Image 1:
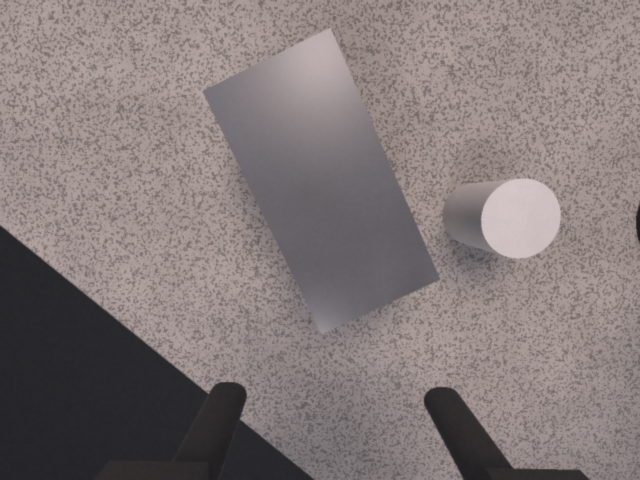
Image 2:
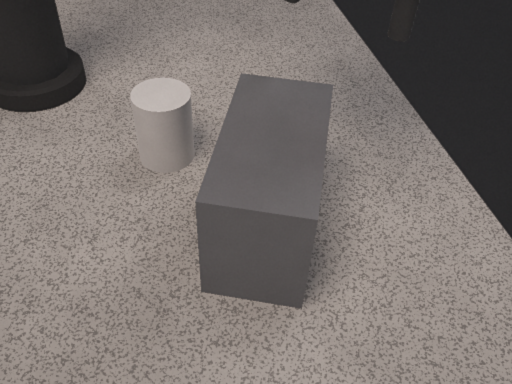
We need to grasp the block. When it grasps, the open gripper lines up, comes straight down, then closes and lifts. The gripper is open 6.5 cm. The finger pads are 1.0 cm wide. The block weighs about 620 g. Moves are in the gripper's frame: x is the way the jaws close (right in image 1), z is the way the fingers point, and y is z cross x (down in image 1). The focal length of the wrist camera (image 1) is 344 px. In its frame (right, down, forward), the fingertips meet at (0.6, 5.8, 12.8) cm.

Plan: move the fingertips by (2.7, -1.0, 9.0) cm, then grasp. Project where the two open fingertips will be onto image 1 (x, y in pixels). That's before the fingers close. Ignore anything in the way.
(319, 299) and (421, 302)

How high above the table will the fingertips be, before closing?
3.8 cm

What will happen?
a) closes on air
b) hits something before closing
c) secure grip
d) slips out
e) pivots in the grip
b

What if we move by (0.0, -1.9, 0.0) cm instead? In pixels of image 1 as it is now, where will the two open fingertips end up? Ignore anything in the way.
(248, 345) and (425, 349)

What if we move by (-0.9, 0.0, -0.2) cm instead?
(221, 395) and (398, 399)

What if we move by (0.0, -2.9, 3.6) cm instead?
(263, 291) and (402, 295)

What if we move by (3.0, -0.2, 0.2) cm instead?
(329, 388) and (499, 392)
